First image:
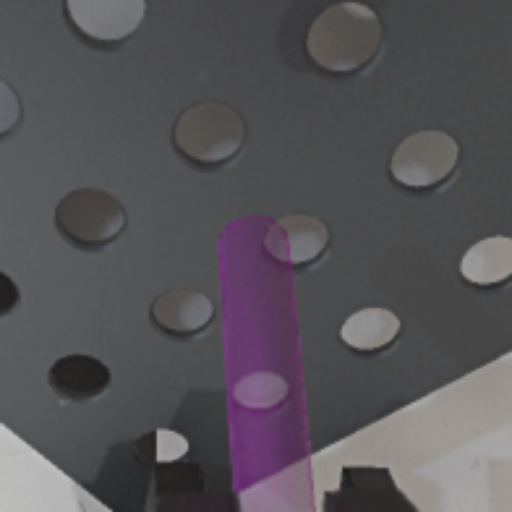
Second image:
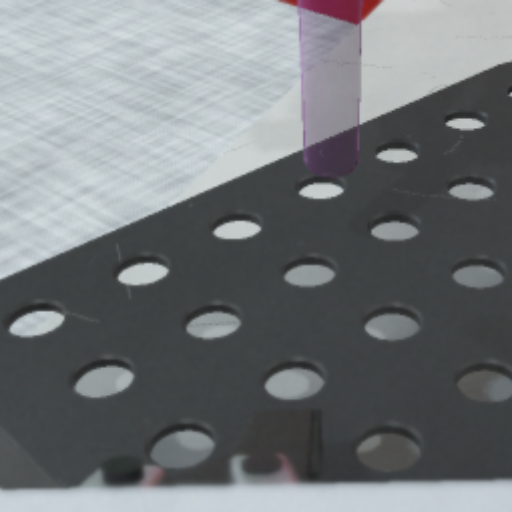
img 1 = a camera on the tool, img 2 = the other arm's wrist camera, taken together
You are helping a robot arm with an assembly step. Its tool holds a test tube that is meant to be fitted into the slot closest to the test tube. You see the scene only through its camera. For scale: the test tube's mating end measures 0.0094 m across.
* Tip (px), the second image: [331, 162]
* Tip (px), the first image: [252, 238]
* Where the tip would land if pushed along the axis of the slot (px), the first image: [245, 146]
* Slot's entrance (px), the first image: [210, 137]
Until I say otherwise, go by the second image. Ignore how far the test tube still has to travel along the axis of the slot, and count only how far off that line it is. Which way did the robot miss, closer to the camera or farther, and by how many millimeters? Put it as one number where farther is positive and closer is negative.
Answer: -1.3 mm
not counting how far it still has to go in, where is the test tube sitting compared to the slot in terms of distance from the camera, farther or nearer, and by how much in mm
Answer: nearer, 1.3 mm
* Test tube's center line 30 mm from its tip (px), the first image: [268, 425]
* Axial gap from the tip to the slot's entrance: 22.1 mm
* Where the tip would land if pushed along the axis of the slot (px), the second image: [336, 271]
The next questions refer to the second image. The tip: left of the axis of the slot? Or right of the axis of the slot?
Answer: Right
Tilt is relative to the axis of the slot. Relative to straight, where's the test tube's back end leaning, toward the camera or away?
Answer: It's leaning toward the camera.
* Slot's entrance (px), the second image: [309, 269]
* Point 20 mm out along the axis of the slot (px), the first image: [213, 219]
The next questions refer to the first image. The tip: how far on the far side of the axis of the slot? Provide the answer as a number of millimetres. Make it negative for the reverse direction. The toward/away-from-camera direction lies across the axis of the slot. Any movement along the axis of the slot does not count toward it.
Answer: 1.8
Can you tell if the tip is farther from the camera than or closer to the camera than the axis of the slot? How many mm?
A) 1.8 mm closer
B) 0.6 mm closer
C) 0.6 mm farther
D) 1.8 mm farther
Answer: D
